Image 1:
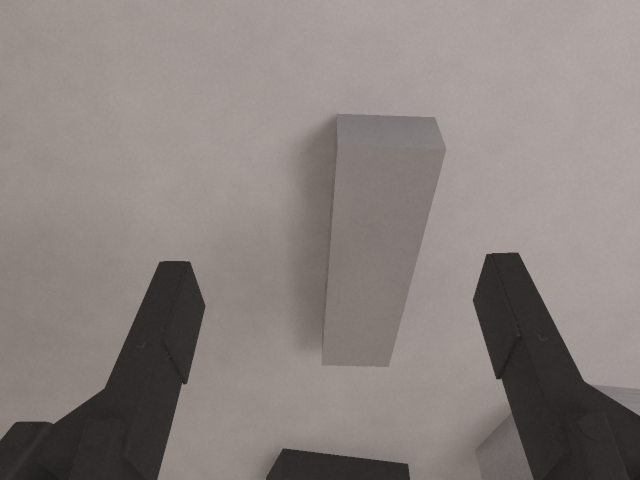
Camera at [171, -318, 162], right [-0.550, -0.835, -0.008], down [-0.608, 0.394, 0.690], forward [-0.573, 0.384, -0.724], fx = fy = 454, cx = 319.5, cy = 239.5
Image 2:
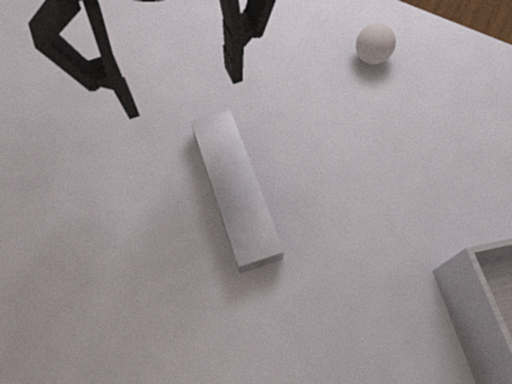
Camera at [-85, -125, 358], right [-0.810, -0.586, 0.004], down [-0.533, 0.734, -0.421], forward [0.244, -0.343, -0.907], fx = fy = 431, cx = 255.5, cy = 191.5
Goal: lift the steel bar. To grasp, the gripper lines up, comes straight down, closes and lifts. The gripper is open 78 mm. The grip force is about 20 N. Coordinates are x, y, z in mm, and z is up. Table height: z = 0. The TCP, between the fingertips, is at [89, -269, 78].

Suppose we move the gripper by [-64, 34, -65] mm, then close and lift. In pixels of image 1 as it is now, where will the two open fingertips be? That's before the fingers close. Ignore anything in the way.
[265, 281] and [424, 277]

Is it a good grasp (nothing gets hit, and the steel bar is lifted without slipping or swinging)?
Yes
